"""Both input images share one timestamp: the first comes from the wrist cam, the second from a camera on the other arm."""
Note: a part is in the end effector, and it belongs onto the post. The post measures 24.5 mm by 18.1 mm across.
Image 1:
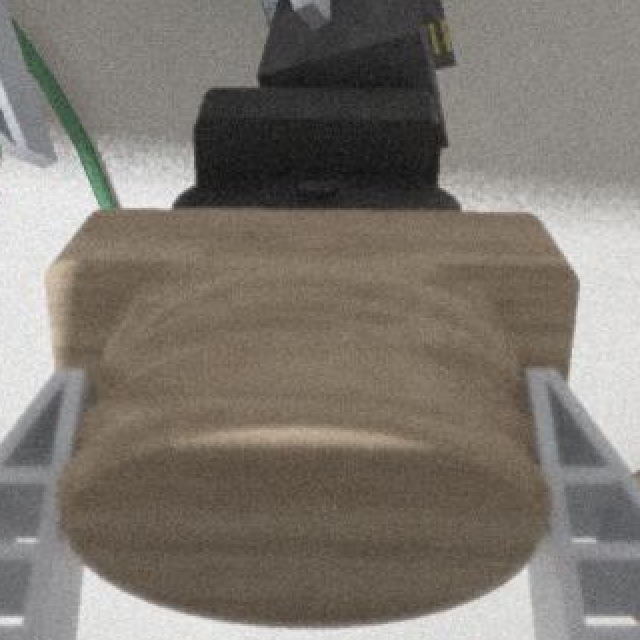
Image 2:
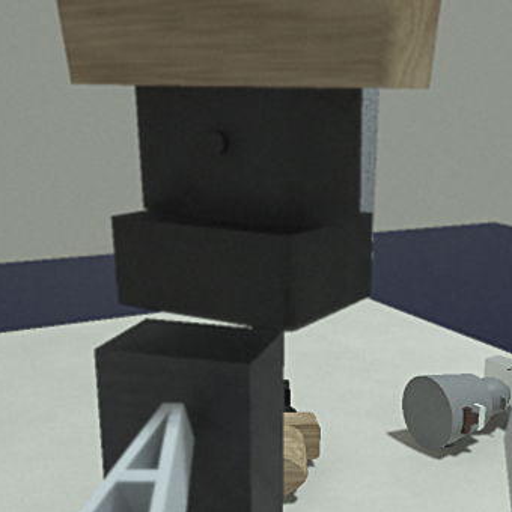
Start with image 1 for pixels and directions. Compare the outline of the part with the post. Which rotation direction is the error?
Clockwise

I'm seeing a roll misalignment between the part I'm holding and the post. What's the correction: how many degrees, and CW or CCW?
16.5° CCW

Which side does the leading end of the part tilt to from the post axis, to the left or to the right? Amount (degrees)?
Left, 1.2°

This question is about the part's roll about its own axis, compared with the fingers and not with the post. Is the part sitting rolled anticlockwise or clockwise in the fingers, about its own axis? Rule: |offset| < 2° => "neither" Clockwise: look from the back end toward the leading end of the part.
neither

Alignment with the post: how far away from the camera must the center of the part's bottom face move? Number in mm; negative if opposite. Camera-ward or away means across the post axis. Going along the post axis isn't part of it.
-8.0

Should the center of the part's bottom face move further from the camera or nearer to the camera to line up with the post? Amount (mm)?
Nearer, 8.0 mm
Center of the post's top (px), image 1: (353, 112)
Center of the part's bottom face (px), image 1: (318, 174)
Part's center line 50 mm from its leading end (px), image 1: (310, 343)
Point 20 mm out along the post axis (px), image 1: (352, 161)
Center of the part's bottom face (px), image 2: (248, 299)
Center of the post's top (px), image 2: (193, 339)
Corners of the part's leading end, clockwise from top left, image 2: (112, 304), (215, 273), (375, 295), (291, 334)
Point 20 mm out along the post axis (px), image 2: (189, 211)
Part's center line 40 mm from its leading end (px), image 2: (240, 32)
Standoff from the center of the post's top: 5.5 mm
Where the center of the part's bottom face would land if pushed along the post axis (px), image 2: (248, 332)
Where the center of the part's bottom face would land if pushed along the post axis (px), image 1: (319, 161)

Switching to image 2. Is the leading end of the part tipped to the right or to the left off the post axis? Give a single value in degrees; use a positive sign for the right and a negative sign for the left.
1.1

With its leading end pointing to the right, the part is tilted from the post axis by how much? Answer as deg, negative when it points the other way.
1.1
